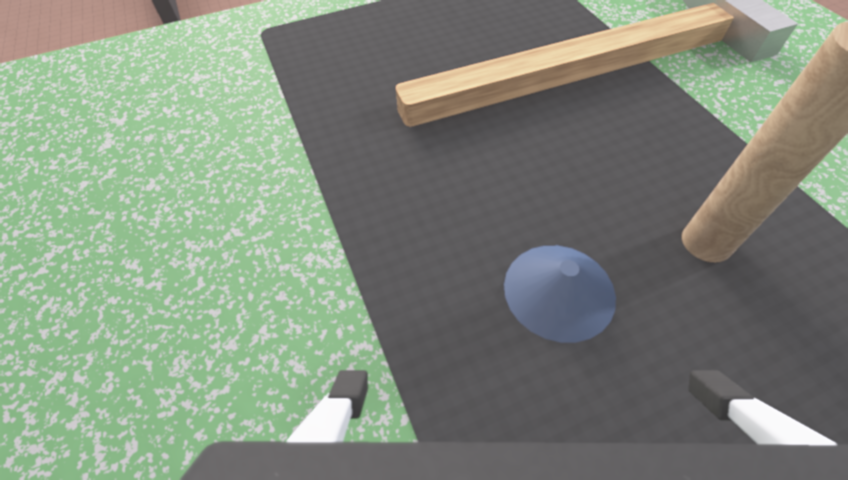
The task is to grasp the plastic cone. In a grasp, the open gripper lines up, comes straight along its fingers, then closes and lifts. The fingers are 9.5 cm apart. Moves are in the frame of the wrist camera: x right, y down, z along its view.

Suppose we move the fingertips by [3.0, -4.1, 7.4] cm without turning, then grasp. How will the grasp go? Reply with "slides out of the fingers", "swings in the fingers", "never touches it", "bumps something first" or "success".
never touches it

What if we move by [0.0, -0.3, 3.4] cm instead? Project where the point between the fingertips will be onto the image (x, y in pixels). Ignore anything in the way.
[506, 344]

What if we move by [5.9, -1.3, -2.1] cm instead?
[778, 353]

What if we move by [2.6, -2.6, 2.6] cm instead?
[583, 283]
